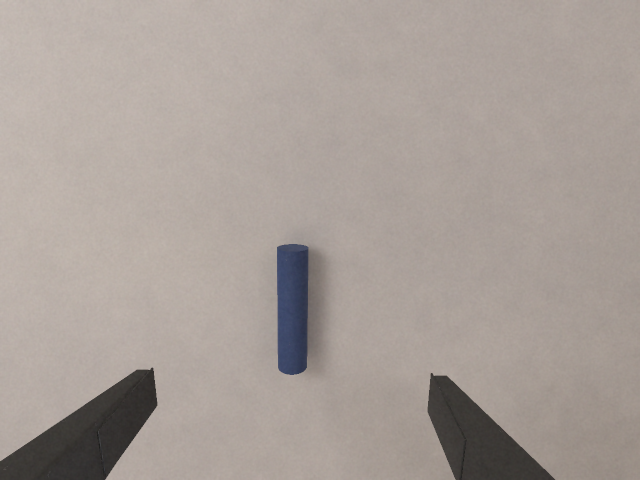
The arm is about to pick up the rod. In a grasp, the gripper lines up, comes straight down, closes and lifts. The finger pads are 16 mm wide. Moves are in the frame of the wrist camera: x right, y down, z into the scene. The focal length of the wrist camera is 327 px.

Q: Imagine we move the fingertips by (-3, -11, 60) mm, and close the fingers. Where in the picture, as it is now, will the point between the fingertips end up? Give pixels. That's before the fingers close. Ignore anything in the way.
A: (294, 318)

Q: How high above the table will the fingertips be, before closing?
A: 21 mm

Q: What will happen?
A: The fingers miss it, and close on air.
